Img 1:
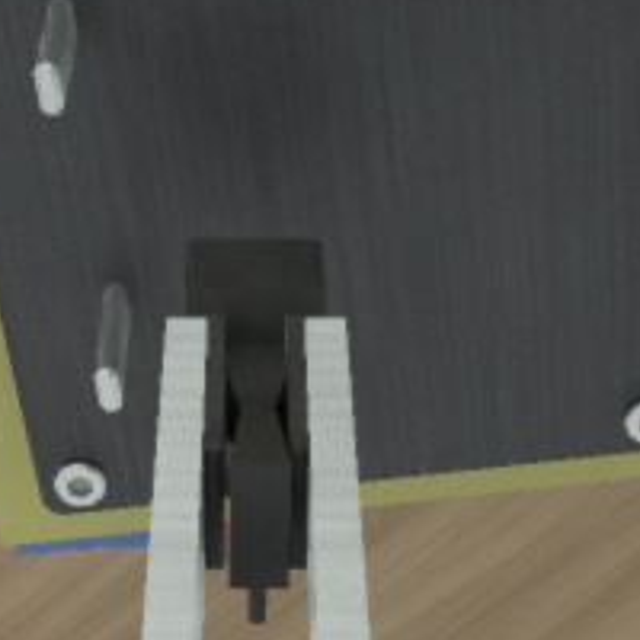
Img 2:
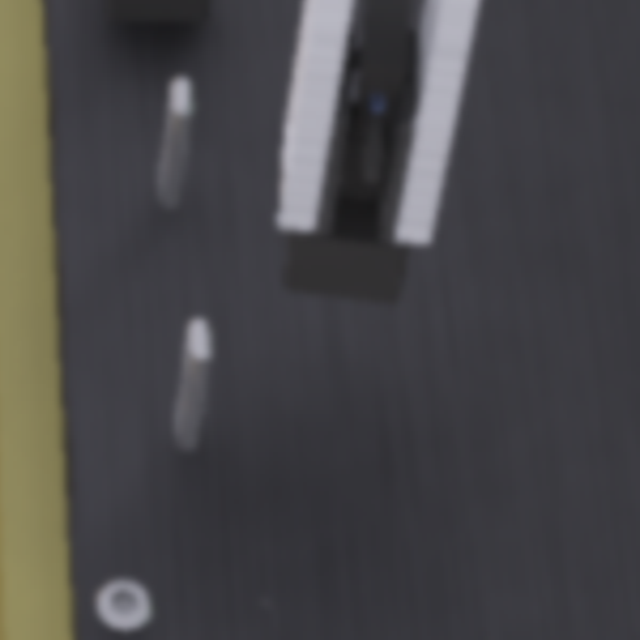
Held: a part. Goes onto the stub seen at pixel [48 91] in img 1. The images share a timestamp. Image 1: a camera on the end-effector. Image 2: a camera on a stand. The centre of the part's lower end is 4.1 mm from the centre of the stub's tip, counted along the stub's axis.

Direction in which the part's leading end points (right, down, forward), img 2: [-0.04, 0.72, 0.69]
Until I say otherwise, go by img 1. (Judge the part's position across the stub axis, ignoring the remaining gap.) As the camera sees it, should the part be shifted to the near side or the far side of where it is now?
the near side
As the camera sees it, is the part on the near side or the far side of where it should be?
the far side
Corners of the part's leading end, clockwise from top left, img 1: [186, 236], [321, 237], [317, 380], [188, 380]
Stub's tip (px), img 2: [182, 93]
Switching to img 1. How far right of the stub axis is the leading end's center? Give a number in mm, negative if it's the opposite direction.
21.9
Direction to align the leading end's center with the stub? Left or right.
Left
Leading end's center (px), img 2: [344, 242]
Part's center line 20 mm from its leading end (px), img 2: [365, 133]
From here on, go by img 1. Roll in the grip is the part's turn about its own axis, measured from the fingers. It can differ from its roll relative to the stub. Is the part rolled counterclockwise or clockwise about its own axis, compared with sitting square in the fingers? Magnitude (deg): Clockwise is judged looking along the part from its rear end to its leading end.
0.5 deg clockwise
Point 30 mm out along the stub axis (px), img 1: [19, 232]
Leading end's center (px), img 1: [253, 310]
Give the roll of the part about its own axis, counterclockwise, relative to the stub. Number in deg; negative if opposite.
-7.7
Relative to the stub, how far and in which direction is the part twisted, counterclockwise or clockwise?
It's twisted 7.7° clockwise.
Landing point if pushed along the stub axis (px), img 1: [253, 290]
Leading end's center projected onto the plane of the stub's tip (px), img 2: [340, 263]
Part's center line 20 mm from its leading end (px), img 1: [256, 410]
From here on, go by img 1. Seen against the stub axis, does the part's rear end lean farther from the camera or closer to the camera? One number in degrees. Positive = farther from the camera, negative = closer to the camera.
-1.8
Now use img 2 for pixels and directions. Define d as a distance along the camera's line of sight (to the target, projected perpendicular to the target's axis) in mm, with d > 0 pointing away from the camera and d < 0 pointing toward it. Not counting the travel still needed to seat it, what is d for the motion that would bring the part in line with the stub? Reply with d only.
20.4
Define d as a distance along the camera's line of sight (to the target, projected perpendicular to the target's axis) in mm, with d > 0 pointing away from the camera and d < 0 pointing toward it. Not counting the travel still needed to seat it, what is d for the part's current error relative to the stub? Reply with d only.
-20.4
